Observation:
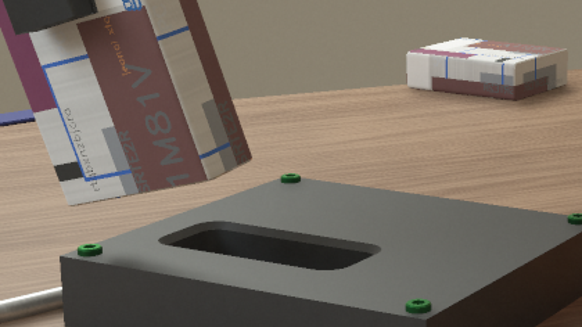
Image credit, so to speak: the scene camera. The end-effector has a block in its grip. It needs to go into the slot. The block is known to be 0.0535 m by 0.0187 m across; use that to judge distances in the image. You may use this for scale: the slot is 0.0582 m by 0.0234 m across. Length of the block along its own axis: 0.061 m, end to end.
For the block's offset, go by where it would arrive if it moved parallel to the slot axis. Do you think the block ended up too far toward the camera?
Yes

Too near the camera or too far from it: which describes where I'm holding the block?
Too near the camera.

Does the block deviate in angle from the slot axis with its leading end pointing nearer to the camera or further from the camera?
Nearer

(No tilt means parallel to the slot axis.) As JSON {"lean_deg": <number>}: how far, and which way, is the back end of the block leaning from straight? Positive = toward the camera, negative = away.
{"lean_deg": -5}

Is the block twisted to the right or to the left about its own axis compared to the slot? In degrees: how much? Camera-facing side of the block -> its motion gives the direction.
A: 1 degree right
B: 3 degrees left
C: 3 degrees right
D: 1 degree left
B

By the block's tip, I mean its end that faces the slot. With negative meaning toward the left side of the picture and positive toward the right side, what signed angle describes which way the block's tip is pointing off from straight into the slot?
+16°

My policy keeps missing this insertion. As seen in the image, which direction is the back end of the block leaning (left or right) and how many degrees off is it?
Left, 16 degrees

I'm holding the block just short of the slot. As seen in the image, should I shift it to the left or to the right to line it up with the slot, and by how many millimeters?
To the right, 28.0 mm

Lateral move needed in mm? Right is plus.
28.0 mm
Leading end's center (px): (160,183)
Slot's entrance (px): (269,244)
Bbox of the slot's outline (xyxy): [157, 221, 381, 270]
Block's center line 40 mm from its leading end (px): (107,39)
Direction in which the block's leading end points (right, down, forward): [0.27, 0.94, 0.23]
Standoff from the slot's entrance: 21.4 mm
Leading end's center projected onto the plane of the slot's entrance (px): (164,260)
